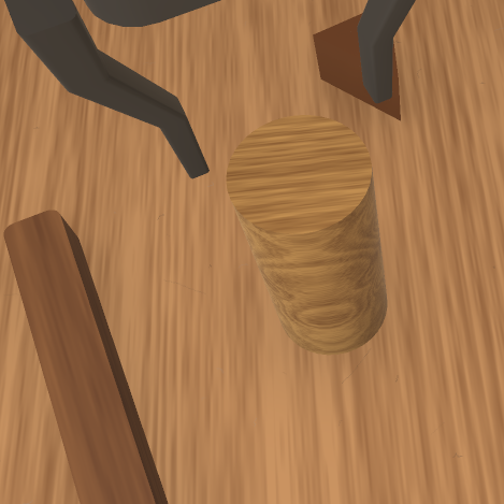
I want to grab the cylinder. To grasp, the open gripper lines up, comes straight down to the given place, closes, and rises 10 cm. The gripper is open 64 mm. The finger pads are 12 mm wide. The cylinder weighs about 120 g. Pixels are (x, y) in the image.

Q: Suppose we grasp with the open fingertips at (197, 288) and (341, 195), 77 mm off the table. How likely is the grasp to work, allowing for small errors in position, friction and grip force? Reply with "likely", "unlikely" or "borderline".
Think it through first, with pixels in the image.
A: Way in: a finger hits the cylinder at (342, 134).
Answer: unlikely
